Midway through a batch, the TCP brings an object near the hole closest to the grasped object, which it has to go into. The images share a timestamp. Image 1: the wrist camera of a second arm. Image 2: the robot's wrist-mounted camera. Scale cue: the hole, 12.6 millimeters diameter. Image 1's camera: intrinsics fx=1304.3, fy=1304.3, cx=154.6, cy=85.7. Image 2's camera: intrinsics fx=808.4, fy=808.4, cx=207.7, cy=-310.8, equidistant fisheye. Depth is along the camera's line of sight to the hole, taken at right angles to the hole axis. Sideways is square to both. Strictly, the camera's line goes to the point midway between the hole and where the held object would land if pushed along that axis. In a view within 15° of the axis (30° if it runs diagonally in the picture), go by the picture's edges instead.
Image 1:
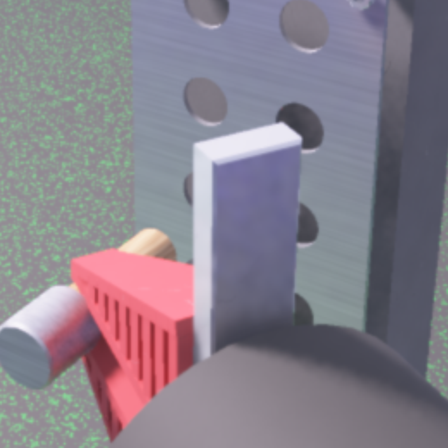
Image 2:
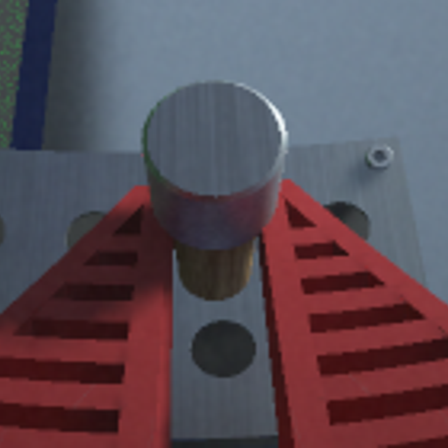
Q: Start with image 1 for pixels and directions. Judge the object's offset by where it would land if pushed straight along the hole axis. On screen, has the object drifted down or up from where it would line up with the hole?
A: Down

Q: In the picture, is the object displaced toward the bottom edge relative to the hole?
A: Yes

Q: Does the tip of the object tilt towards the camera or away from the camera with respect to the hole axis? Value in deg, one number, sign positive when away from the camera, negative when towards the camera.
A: 0
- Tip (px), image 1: (156,250)
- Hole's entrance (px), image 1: (299,128)
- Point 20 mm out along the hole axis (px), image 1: (255,163)
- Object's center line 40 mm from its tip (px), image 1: (26,353)
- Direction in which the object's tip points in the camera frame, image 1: [0.56, -0.35, 0.75]
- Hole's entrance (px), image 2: (223,348)
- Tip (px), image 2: (214,268)
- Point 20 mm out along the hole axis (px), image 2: (223,327)
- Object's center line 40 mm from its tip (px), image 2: (214,143)
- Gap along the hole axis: 60.0 mm
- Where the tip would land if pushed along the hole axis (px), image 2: (218,352)
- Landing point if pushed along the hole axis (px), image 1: (302,132)

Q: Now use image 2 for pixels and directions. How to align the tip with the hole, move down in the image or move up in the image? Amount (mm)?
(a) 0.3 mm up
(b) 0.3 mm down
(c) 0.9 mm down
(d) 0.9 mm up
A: d
